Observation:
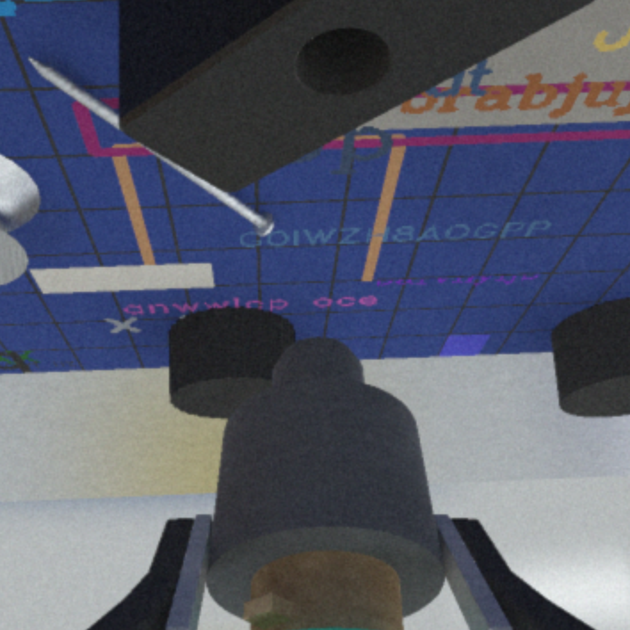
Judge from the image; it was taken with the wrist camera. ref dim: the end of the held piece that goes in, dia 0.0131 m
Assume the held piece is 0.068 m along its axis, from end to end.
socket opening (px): (342, 65)
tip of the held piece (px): (317, 361)
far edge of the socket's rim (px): (343, 96)
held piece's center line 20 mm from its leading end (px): (321, 477)
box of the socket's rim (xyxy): [295, 29, 390, 96]
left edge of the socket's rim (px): (295, 70)
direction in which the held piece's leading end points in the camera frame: [0.00, -0.84, 0.54]
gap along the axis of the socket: 42.4 mm
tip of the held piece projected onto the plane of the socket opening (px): (302, 104)
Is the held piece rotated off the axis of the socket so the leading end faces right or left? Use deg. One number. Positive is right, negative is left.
1
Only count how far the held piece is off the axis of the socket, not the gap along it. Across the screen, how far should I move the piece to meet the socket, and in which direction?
6.4 mm to the right
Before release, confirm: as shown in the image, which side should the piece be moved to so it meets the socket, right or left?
Right
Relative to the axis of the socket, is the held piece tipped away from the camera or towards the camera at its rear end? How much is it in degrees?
20 deg towards
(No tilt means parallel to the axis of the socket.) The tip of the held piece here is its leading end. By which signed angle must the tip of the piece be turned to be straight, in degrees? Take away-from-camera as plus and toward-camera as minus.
-20°
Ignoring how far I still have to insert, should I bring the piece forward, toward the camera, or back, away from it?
I should bring it forward.
